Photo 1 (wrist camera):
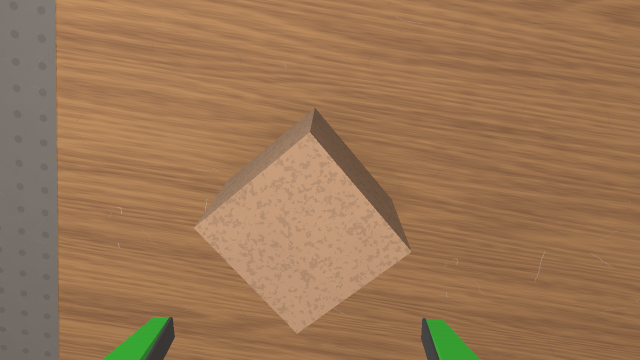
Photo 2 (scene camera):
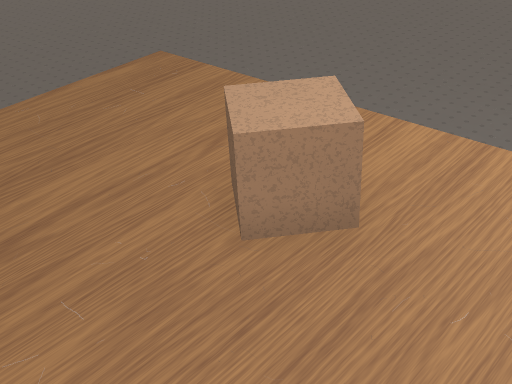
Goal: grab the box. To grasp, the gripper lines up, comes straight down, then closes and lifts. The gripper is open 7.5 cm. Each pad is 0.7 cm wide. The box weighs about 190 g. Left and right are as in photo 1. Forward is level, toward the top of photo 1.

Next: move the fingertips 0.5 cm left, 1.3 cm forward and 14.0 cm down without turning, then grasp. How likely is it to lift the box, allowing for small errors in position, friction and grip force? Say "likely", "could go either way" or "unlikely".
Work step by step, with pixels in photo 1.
Open fingertips: (239, 164) and (368, 164)
Their height above the table: 8.1 cm
Way in: clear.
The fingers overlap it by 1.0 cm from their tips.
They meet a corner or a slope.
That's too steep for friction to hold.
Answer: unlikely

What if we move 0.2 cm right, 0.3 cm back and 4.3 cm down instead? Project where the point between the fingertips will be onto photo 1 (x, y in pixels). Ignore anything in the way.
(310, 267)

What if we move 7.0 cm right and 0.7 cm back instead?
(528, 349)

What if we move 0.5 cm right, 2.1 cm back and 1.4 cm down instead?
(315, 354)

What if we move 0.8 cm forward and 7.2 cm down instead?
(307, 214)
